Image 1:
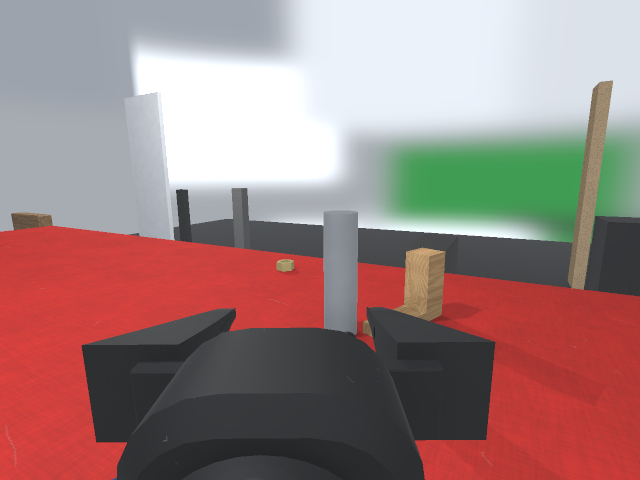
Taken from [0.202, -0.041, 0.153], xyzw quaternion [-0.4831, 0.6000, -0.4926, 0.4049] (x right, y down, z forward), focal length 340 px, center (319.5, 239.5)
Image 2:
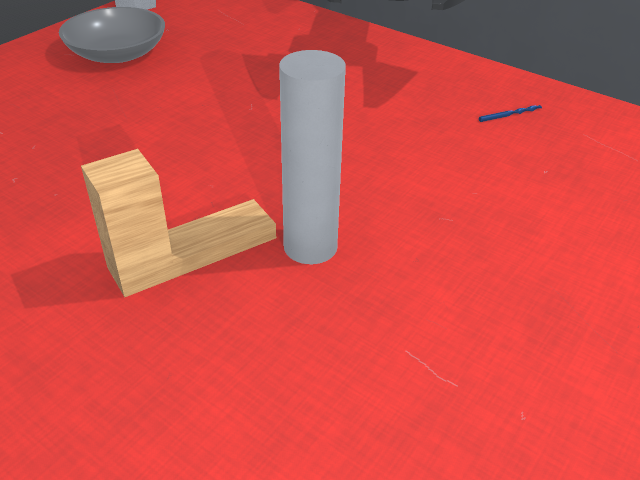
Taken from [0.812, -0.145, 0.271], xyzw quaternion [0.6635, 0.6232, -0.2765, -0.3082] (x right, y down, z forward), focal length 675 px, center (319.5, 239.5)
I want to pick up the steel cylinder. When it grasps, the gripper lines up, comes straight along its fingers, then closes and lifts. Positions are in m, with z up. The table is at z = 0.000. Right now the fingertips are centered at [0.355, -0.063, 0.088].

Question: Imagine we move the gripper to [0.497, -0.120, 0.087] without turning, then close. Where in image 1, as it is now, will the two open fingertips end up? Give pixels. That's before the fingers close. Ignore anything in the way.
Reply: [304, 248] and [373, 247]

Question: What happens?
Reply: It slips out as the fingers close.

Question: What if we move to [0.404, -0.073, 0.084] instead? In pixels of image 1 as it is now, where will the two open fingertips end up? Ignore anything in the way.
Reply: [254, 287] and [354, 286]

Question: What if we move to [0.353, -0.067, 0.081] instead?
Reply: [244, 326] and [374, 325]
